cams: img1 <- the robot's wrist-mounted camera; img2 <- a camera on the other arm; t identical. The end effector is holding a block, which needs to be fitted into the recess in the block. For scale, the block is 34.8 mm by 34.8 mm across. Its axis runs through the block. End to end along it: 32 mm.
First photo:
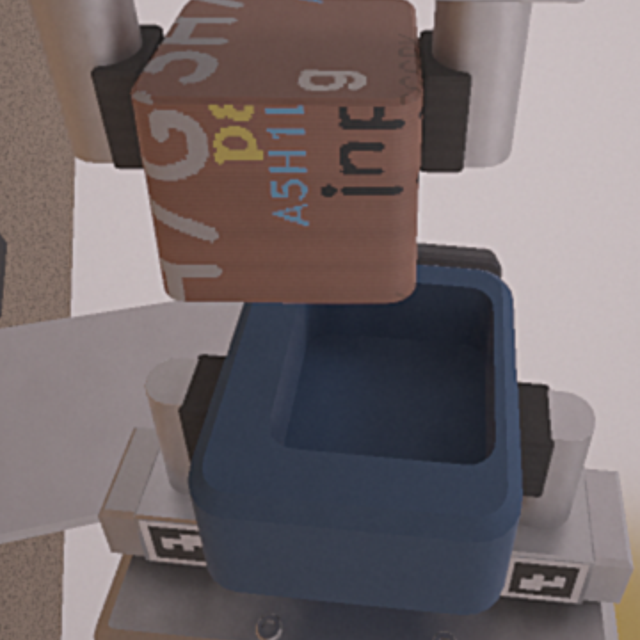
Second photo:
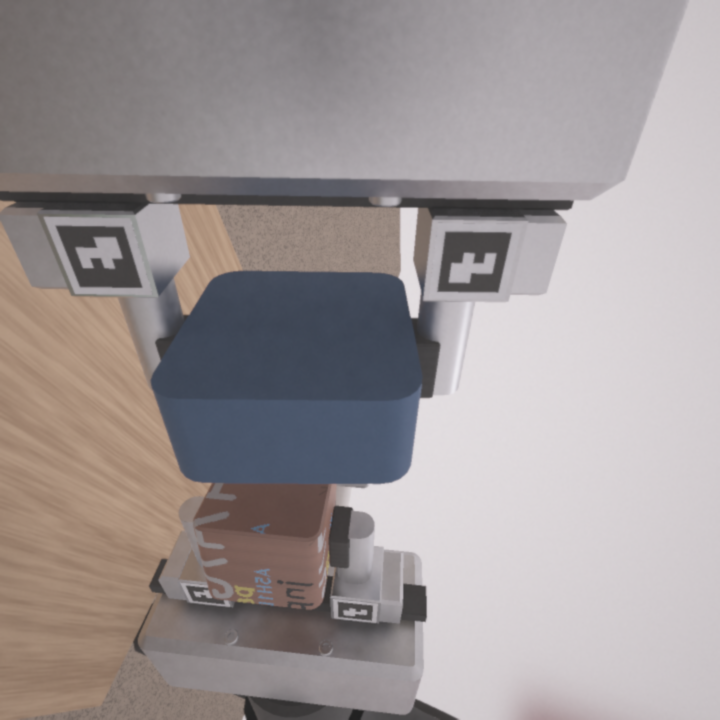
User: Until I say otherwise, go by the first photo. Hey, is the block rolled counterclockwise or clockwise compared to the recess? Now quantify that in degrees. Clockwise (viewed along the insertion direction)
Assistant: 5.7° counterclockwise
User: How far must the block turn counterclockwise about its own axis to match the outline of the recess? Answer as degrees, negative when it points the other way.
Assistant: -5.7
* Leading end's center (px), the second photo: [270, 484]
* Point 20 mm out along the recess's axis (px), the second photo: [320, 461]
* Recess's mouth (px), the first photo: [390, 359]
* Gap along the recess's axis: 27.8 mm
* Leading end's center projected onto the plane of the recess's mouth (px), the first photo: [307, 343]
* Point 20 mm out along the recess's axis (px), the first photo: [392, 278]
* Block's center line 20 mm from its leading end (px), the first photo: [294, 114]
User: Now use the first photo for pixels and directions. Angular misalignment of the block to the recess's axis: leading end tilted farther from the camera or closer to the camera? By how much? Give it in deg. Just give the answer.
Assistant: 5.7° closer
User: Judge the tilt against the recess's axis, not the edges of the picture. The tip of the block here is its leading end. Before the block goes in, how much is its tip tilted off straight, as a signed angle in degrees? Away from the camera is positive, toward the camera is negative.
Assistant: -5.7°
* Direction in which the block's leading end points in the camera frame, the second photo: [0.03, -0.86, -0.51]
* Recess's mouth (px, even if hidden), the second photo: [318, 409]
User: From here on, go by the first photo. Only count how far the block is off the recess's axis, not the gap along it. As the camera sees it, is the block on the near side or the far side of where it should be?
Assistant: the far side
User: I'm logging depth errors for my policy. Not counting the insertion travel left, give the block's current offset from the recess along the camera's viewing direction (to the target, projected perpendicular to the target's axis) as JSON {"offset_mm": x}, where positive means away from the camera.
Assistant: {"offset_mm": 4.0}
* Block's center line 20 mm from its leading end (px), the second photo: [275, 529]
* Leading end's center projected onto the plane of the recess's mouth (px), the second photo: [259, 414]
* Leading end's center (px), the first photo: [300, 226]
